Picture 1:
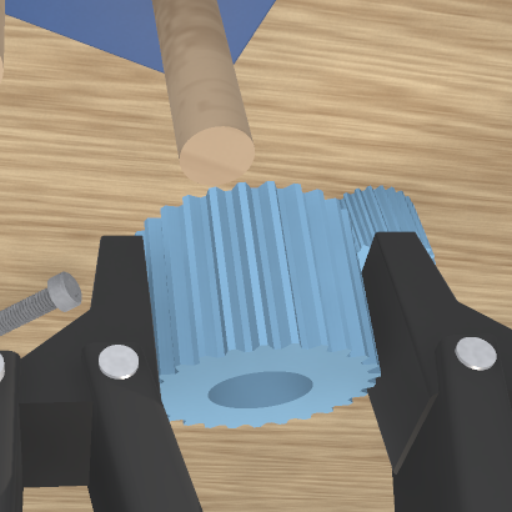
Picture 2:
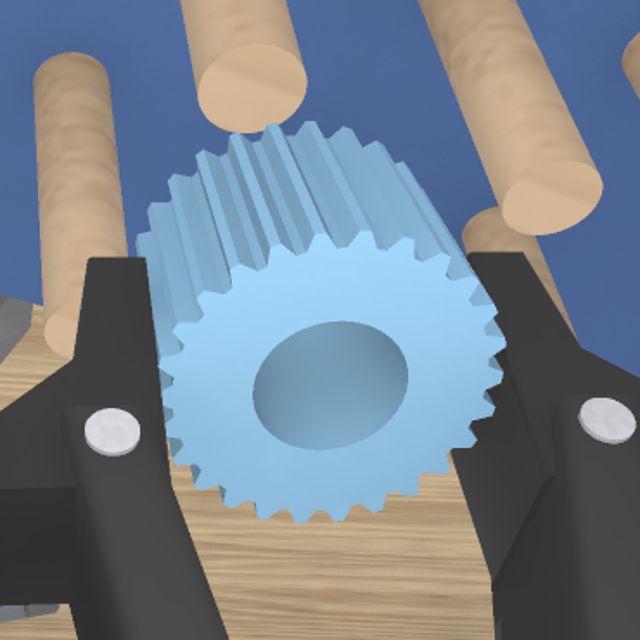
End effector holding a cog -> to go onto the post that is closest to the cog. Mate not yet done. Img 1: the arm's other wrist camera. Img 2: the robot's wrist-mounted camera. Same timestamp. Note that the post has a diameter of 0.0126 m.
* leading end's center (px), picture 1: (240, 241)
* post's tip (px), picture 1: (217, 156)
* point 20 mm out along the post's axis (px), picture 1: (235, 241)
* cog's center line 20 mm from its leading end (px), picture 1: (257, 368)
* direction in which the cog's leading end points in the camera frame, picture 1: [-0.06, -0.90, 0.44]
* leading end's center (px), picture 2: (283, 262)
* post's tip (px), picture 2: (252, 90)
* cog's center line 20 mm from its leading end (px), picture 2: (323, 368)
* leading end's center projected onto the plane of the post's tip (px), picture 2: (251, 118)
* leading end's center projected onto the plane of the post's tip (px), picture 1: (217, 137)

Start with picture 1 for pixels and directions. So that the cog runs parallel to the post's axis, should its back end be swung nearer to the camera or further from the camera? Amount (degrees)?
nearer, 15°

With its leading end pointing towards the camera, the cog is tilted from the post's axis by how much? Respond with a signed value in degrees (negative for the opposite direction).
+15

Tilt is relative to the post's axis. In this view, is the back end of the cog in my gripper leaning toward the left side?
Yes

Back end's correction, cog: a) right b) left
a

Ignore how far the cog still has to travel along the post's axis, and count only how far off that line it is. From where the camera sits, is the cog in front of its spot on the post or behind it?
in front

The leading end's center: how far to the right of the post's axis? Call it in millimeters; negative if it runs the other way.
+1

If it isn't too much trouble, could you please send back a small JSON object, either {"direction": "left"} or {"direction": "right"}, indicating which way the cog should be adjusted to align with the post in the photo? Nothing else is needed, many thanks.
{"direction": "left"}

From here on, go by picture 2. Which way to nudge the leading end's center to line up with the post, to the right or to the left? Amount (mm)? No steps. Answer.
right, 1 mm

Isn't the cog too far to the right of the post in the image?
No
